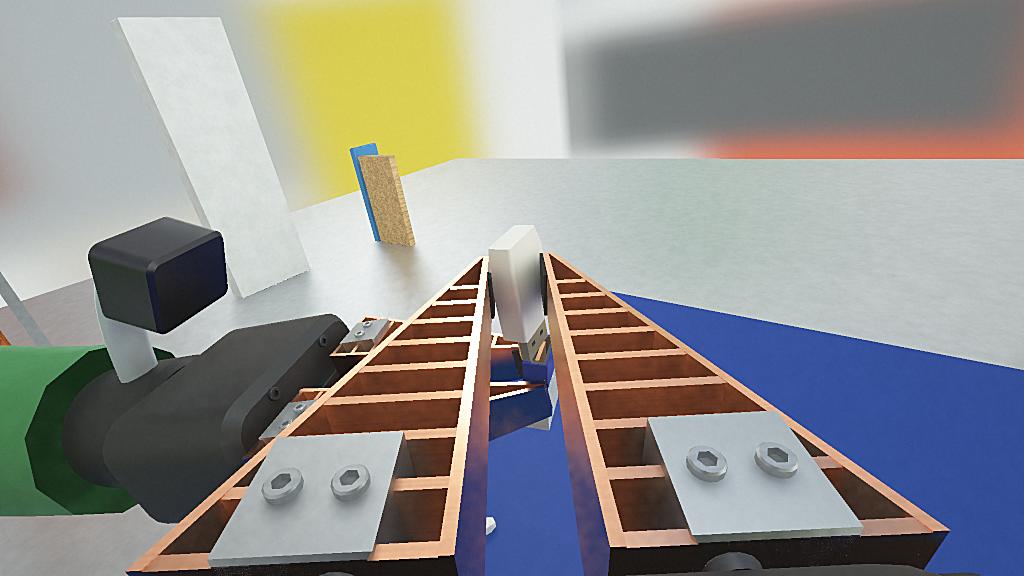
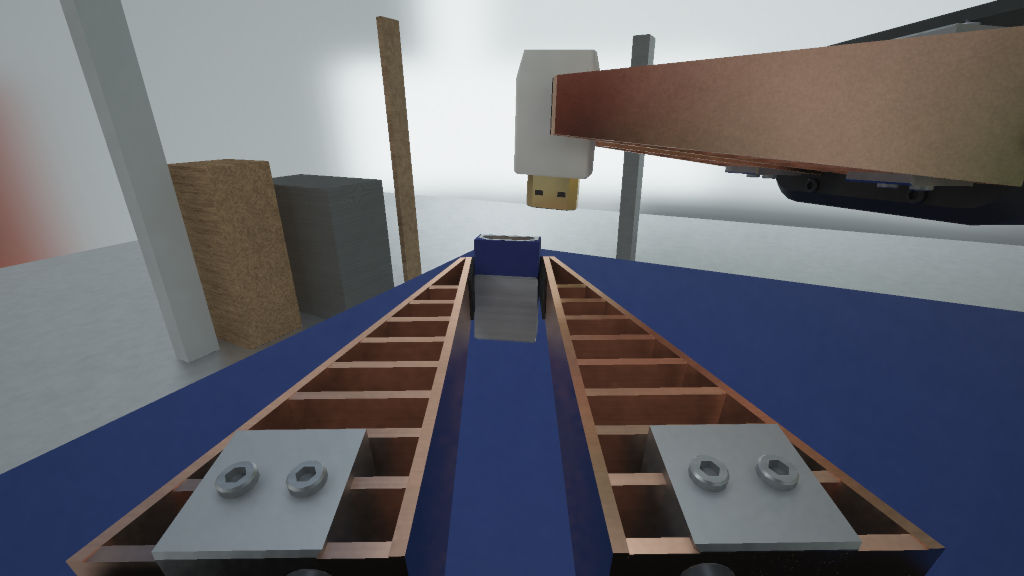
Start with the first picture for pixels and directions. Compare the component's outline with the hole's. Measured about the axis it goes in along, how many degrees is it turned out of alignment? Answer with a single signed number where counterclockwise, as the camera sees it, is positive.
-11 degrees
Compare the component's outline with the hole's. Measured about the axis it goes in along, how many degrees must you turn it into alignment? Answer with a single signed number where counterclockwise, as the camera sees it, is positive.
+11 degrees
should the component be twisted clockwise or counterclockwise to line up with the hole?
counterclockwise
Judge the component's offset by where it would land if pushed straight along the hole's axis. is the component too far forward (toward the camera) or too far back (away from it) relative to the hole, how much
too far forward, 11 mm
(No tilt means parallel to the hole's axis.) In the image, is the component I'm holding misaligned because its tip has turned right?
Yes
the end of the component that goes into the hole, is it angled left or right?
right
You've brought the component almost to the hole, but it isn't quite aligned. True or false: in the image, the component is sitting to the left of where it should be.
True
